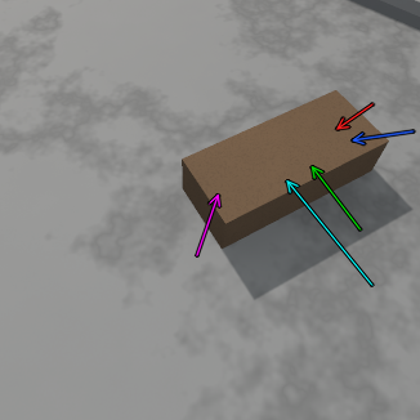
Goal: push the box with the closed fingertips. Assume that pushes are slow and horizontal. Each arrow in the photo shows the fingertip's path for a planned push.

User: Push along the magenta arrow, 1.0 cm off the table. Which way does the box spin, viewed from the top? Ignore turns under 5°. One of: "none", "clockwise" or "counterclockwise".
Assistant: clockwise
